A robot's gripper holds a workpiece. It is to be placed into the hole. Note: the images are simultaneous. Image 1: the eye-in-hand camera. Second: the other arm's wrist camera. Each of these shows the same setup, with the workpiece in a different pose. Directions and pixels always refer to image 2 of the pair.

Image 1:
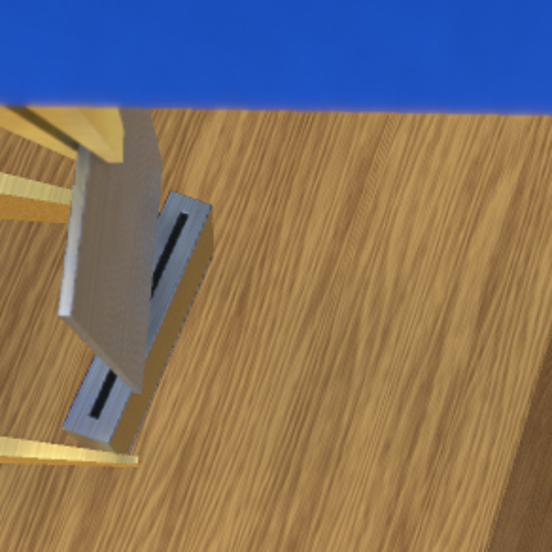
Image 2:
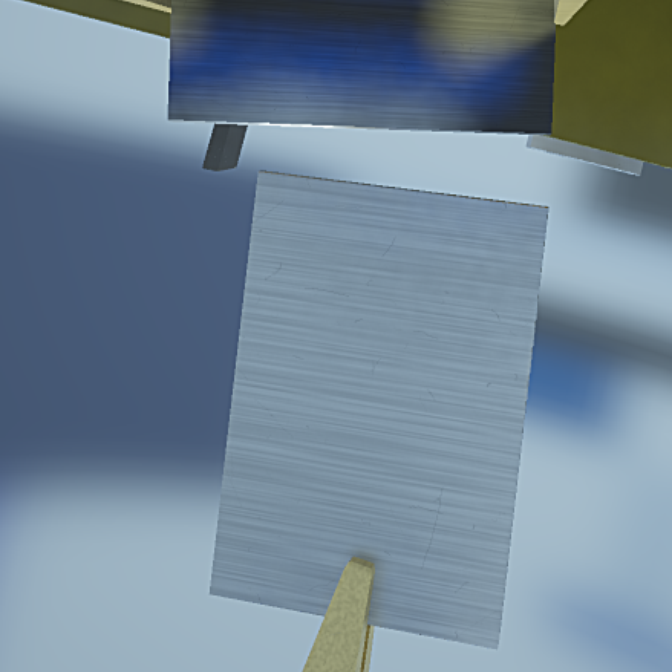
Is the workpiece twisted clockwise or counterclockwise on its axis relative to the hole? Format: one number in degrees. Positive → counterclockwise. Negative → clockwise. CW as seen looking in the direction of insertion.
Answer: 17

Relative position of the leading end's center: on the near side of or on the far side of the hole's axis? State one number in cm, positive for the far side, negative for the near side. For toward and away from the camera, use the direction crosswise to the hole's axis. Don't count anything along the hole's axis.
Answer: 0.06

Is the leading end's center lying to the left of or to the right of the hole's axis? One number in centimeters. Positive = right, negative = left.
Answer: 0.71

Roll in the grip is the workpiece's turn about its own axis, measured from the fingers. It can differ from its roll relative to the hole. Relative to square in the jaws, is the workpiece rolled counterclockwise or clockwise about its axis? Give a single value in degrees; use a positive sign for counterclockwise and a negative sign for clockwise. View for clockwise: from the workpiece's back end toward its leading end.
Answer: -2

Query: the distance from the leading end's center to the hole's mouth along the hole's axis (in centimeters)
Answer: 1.34 cm

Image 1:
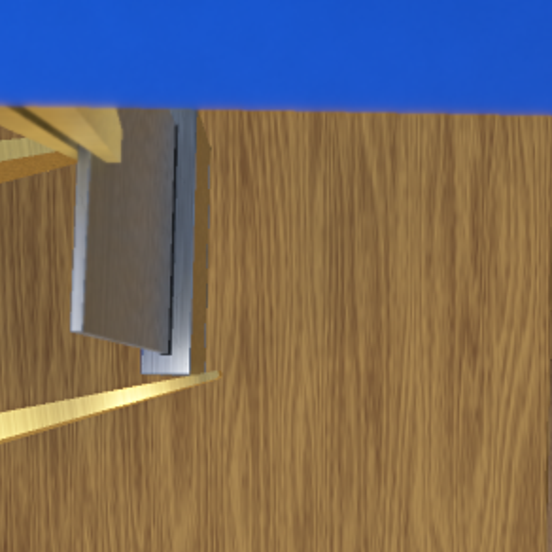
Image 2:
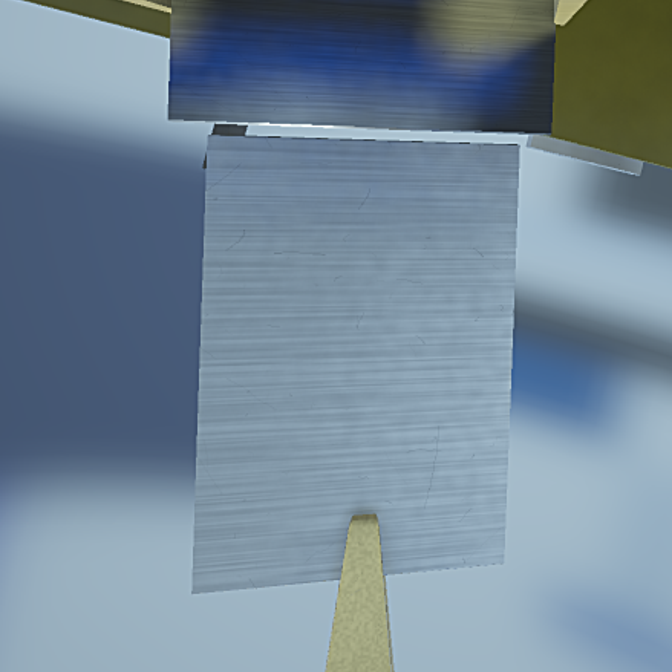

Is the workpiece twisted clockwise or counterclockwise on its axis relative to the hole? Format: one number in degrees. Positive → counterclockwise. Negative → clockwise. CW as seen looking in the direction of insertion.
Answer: 0

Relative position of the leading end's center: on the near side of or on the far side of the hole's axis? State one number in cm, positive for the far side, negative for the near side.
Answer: 0.00

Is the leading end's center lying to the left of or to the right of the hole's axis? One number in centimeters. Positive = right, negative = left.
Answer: 0.00

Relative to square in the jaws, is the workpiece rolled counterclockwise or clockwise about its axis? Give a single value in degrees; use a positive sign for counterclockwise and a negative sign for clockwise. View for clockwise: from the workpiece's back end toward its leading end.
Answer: 0

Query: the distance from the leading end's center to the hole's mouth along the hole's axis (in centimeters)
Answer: 0.25 cm

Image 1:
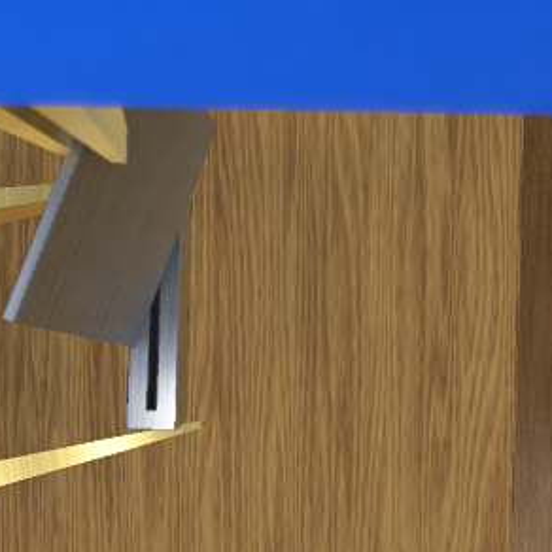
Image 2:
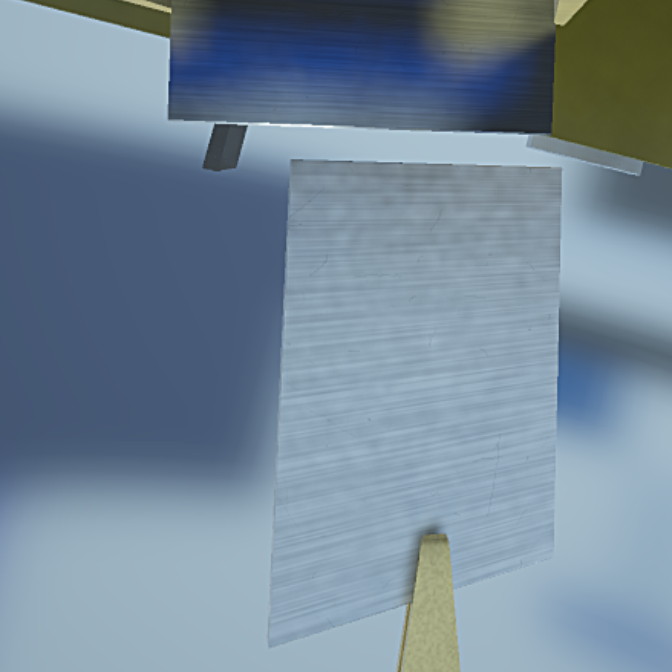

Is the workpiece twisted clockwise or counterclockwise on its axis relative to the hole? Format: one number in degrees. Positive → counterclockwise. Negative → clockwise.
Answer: -18

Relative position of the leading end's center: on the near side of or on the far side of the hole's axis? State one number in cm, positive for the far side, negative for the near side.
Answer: 0.58

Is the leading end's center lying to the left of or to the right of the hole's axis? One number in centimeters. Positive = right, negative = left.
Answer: 1.59

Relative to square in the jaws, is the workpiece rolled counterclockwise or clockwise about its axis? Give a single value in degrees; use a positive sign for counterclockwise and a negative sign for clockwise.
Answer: -18

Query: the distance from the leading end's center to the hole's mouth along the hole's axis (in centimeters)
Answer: 0.79 cm

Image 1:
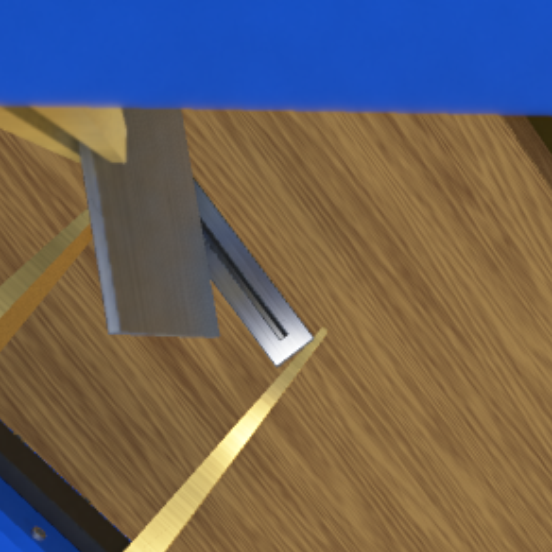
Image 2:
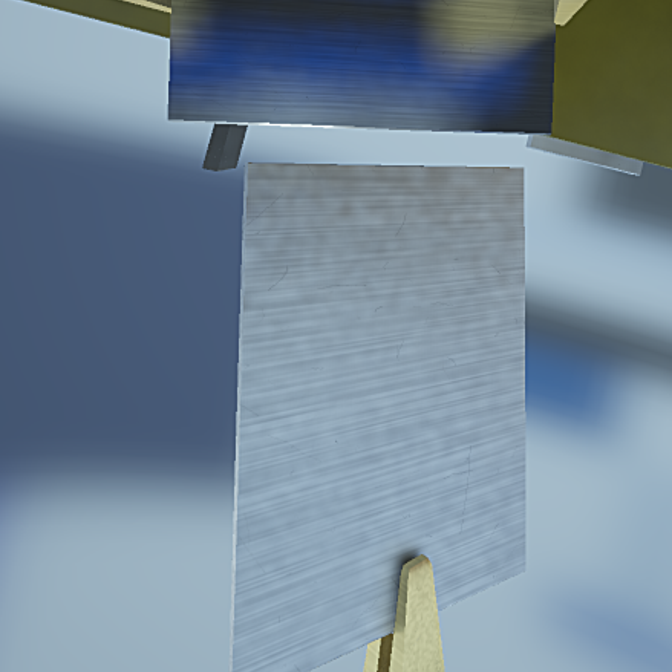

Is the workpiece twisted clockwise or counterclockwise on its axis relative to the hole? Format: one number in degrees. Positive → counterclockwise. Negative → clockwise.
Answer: -27

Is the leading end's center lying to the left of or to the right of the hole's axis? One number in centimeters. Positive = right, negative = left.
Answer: 0.73

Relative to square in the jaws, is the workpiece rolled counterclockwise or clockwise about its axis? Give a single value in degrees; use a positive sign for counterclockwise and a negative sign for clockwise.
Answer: 11

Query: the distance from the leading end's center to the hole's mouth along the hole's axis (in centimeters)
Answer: 0.81 cm

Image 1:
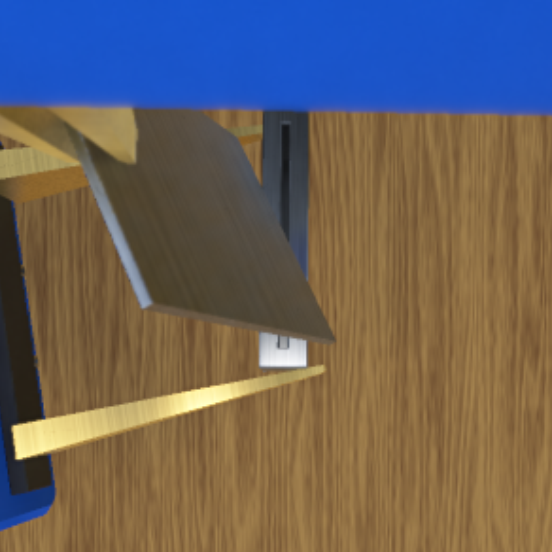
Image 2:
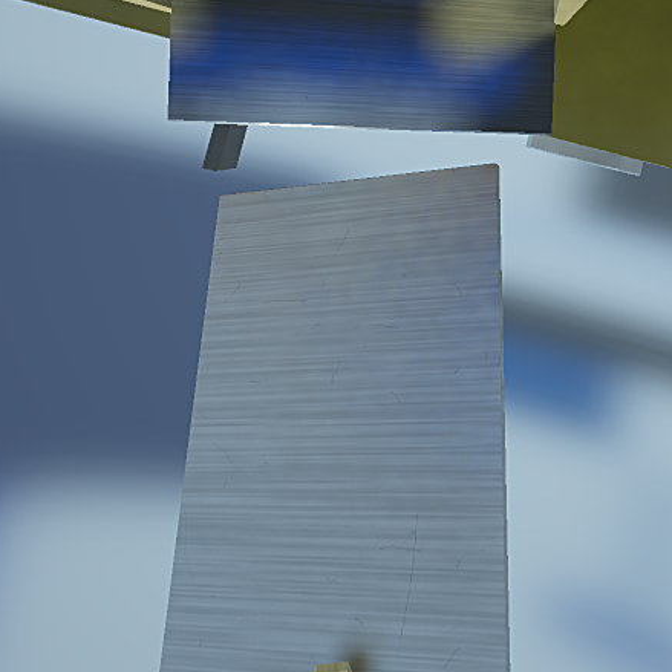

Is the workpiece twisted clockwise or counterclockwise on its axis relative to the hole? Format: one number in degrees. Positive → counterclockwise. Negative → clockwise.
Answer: 27

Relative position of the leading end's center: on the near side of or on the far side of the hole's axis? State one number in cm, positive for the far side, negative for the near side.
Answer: -0.04

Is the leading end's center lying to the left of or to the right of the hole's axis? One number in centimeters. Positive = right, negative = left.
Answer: -0.36

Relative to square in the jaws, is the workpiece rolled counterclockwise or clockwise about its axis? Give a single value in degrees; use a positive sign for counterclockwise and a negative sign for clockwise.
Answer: 27

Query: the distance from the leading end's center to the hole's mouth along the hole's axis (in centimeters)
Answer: 1.18 cm
